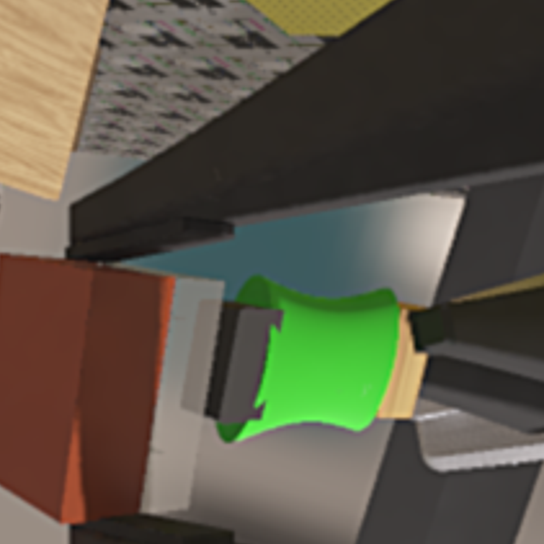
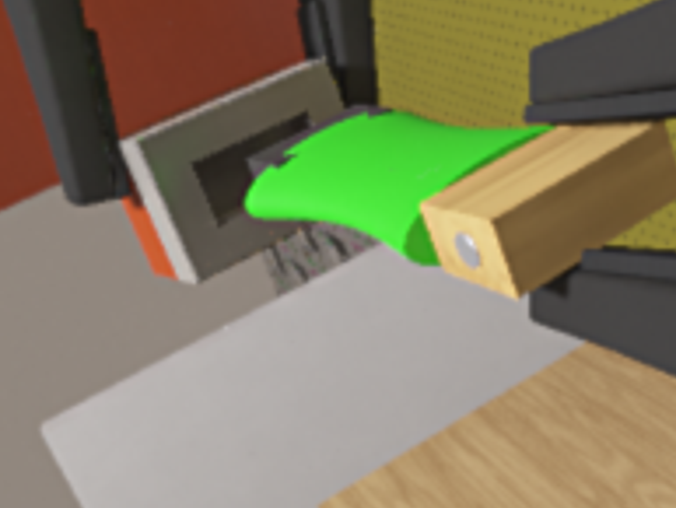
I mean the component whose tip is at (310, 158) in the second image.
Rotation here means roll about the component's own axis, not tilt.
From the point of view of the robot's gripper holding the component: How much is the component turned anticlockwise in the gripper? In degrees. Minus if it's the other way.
26
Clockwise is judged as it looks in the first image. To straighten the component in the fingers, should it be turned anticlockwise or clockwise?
anticlockwise
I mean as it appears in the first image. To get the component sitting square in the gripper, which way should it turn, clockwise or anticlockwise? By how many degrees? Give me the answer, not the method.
anticlockwise, 26°
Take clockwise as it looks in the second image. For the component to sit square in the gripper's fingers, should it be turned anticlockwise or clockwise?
clockwise
